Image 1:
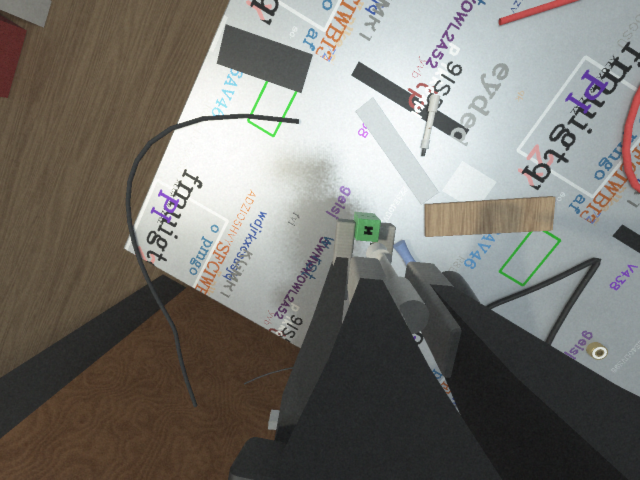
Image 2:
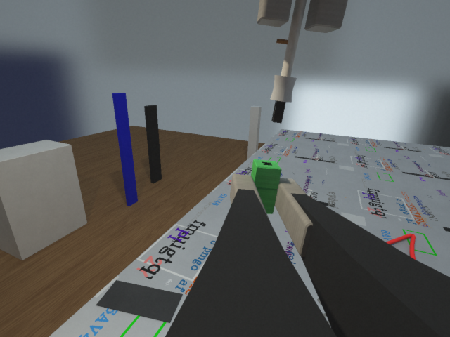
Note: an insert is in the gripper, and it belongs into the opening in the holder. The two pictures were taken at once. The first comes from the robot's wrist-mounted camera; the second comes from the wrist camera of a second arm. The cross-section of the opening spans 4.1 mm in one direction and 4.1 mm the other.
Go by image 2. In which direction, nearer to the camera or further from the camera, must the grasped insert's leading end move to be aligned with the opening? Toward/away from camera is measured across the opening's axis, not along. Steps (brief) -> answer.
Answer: Image 2: leading end at (276,121), opening at (267,163)
Image 1: leading end at (373,247), opening at (368,230)
Let g be the gap along the axis, d the offset away from image 2's camera, and s the offset to the right in image 2
s ≈ 0.9 mm
In image 2 it looks 18.3 mm out along the axis: 0.96 g + 0.29 d = 18.3
In image 1 it looks -1.9 mm across the axis (right is positive): 0.79 d + 0.62 s = -1.9
Solving: g = 20.0 mm, d = -3.1 mm
Answer: further
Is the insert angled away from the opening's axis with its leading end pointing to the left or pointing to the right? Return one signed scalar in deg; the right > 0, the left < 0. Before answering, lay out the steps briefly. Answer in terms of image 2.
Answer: Leading end at (276,121)
30 mm back along its center line: (292,43)
If it were straight, that would be at (290,44)
The difference has a component of 2.1 px to the right
At about 2.66 px/mm, that's 2.1 / 2.66 = 0.8 mm
Its back end leans asin(0.8 / 30) = 2° that way, so its leading end points to the left
Answer: -2
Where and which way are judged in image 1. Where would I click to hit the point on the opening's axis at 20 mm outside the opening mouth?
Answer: (374,239)
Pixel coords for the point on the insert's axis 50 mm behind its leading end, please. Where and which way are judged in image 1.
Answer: (398,294)
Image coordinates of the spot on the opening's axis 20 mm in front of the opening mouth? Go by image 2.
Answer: (274,120)
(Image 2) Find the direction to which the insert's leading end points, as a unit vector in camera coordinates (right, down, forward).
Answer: [-0.12, 0.92, 0.37]
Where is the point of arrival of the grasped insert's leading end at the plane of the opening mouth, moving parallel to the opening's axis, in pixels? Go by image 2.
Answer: (268,166)
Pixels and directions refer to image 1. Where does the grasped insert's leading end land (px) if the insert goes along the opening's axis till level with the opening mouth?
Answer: (367,237)
